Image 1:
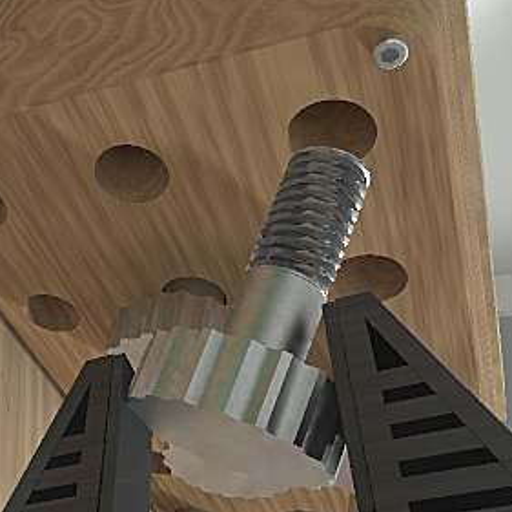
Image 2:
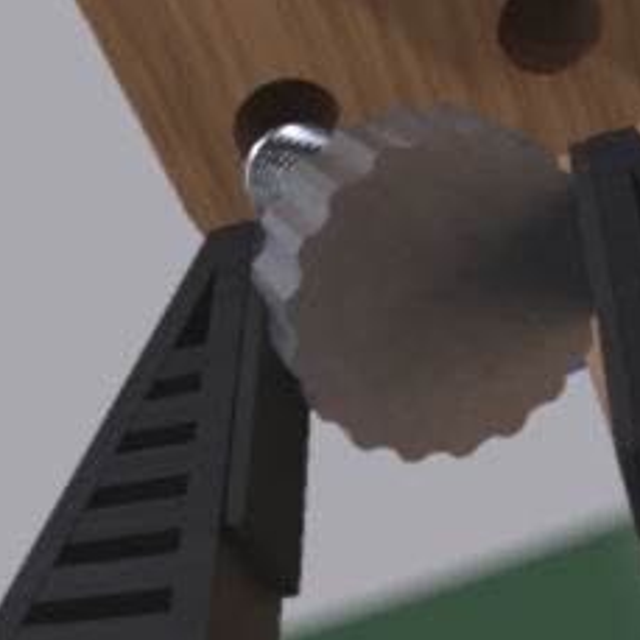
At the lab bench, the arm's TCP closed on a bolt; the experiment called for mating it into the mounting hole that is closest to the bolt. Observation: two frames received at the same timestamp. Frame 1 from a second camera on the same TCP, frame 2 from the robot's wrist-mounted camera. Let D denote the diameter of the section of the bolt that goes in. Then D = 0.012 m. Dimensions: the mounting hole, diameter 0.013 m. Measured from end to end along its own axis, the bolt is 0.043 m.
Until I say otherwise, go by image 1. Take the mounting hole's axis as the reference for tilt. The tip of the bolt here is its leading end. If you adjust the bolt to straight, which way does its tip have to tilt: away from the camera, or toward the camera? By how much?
Away from the camera, 14 degrees

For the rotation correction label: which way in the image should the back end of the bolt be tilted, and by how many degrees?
Right, 13°

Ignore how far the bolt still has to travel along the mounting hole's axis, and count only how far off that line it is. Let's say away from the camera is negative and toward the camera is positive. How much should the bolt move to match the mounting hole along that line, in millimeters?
-1.0 mm

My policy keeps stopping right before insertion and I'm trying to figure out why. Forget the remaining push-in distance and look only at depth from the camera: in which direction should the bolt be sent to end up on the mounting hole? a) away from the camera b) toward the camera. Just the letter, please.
a
